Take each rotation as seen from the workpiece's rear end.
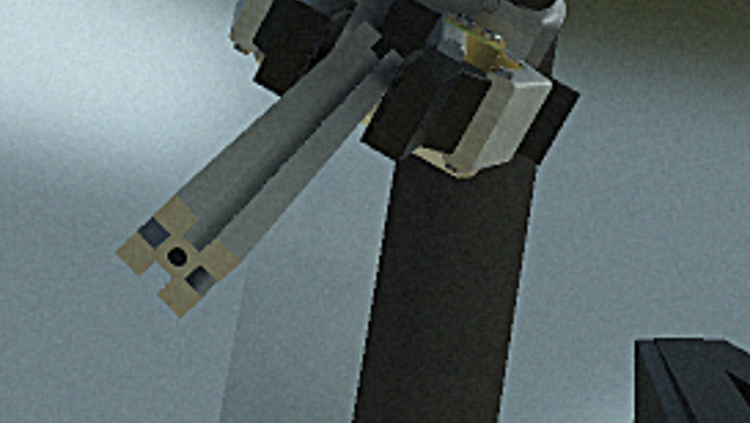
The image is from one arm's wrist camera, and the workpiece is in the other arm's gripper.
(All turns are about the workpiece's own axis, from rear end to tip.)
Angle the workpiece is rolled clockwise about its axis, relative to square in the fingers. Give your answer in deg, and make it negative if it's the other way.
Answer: -18
